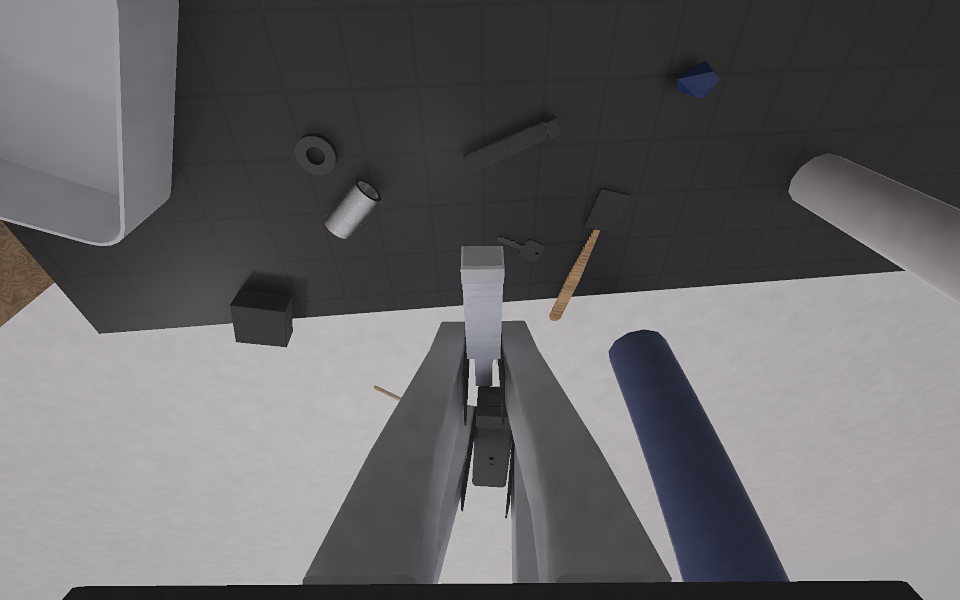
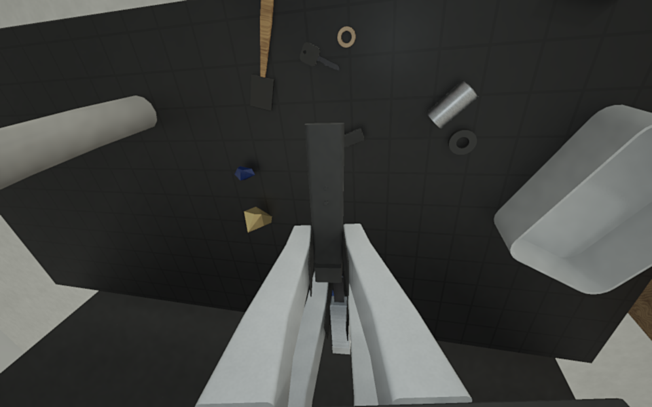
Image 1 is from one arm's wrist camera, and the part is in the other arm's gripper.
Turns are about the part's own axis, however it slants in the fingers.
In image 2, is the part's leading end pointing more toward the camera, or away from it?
Away
